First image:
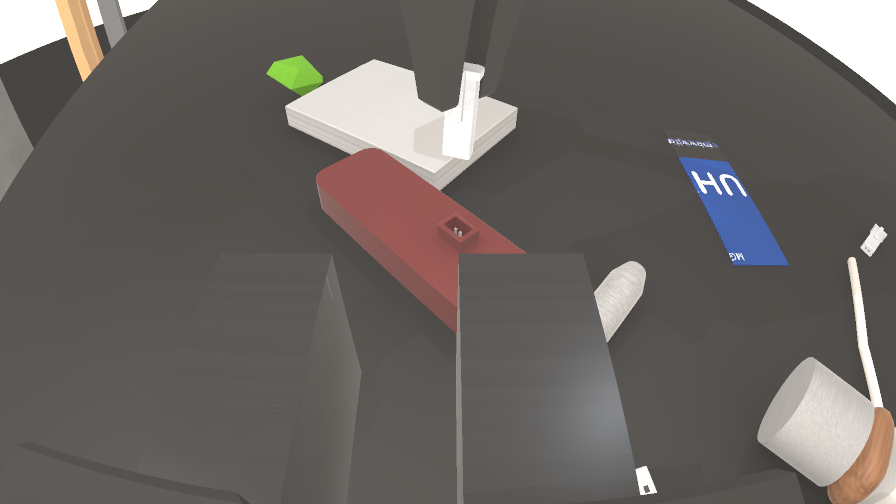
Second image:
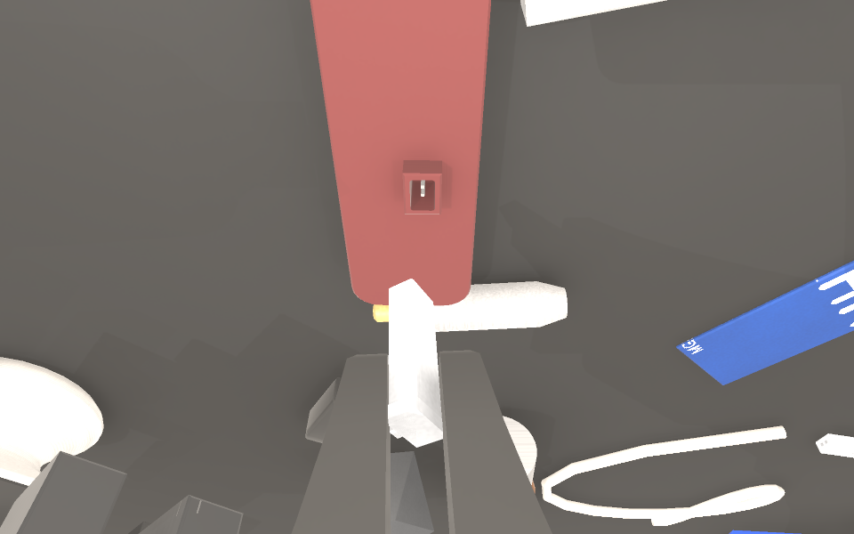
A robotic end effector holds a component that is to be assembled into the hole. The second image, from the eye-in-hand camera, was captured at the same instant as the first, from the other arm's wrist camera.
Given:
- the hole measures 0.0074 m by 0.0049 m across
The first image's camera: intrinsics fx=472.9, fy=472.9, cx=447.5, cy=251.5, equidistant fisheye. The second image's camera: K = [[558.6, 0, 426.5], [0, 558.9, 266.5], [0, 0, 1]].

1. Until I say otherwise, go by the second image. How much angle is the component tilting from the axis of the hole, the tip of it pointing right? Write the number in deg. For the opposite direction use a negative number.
-4
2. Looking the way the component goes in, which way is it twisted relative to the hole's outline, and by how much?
Counterclockwise, 30°
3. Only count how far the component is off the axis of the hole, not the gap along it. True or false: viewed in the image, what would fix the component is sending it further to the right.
True
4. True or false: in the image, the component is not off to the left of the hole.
False
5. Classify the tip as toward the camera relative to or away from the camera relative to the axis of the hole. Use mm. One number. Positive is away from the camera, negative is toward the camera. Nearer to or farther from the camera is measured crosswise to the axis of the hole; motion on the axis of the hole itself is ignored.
-0.1
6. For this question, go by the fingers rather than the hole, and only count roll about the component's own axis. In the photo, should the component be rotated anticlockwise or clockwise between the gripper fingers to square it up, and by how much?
It should be rotated 30° clockwise between the fingers.
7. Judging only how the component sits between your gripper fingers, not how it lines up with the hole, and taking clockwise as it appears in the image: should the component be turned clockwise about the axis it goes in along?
Yes
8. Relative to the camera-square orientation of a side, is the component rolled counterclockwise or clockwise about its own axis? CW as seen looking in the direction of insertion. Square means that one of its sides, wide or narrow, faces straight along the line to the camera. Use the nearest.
counterclockwise
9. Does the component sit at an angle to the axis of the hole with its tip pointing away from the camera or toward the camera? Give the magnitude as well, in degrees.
away, 1 deg
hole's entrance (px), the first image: (458, 226)
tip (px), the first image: (457, 153)
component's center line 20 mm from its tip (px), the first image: (463, 82)
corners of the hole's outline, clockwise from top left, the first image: (443, 224), (455, 216), (473, 229), (460, 237)
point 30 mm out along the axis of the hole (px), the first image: (461, 140)
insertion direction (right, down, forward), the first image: [-0.02, 0.68, 0.74]
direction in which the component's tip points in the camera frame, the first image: [-0.06, 0.71, 0.70]
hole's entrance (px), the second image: (422, 195)
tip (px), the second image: (411, 294)
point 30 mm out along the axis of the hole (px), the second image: (418, 312)
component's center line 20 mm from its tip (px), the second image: (415, 402)
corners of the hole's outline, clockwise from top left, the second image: (409, 180), (435, 180), (435, 210), (410, 210)
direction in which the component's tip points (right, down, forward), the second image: [-0.05, -0.69, 0.72]
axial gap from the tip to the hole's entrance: 26.4 mm
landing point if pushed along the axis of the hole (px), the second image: (416, 195)
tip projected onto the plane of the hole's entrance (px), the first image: (454, 228)
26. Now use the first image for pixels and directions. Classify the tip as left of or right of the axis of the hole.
left
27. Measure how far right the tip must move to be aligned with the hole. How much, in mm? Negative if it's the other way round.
1.0
